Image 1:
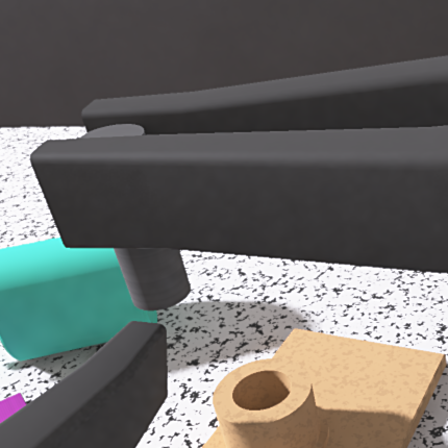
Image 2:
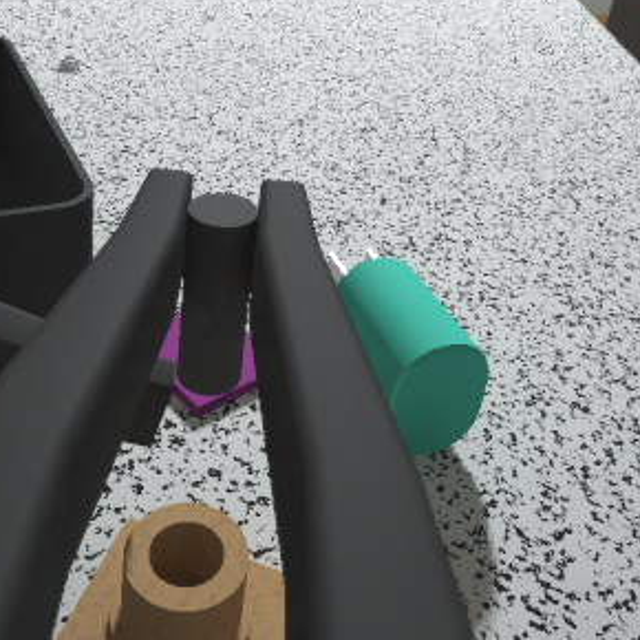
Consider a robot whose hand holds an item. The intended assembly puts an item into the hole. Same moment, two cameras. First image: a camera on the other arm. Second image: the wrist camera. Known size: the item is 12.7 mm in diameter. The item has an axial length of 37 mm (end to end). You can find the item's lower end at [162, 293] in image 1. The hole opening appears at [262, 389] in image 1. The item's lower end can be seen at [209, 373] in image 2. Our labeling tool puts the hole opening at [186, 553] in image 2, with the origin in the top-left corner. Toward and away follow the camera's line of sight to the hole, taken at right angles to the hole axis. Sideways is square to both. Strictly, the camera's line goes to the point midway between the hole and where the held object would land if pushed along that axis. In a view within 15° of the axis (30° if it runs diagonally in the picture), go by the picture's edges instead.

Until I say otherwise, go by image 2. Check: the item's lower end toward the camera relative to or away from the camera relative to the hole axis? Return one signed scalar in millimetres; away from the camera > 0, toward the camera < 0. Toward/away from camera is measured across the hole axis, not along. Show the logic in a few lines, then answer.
Image 2: leading end at [209, 373], hole at [186, 553]
Image 1: leading end at [162, 293], hole at [262, 389]
Let g be the gap along the axis, d the offset away from image 2's camera, and s the offset to the right in image 2
s ≈ 1.1 mm
In image 2 it looks 31.4 mm out along the axis: 0.64 g + 0.77 d = 31.4
In image 1 it looks -15.9 mm across the axis (right is positive): -0.94 d + 0.35 s = -15.9
Solving: g = 28.2 mm, d = 17.3 mm
=> 17.3
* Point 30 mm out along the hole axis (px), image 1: [236, 286]
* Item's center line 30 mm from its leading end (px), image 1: [121, 169]
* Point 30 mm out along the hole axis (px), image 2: [198, 431]
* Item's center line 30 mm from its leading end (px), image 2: [220, 242]
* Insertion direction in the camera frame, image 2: [-0.11, 0.92, 0.38]
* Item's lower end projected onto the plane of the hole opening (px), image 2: [198, 481]
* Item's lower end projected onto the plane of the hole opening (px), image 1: [193, 389]
